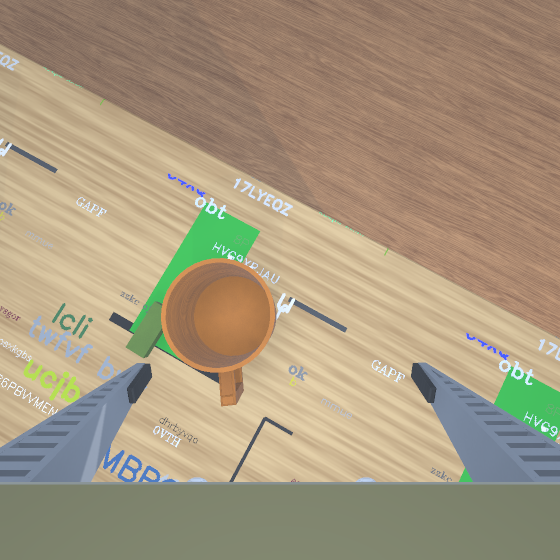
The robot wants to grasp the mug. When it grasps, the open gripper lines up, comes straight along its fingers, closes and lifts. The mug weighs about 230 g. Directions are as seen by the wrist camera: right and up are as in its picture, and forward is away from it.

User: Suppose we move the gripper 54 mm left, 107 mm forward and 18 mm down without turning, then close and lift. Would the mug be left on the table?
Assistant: Yes

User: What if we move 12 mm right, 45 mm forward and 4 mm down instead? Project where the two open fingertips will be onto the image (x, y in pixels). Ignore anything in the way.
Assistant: [204, 353] and [398, 353]

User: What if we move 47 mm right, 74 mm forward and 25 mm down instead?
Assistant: [269, 376] and [436, 376]
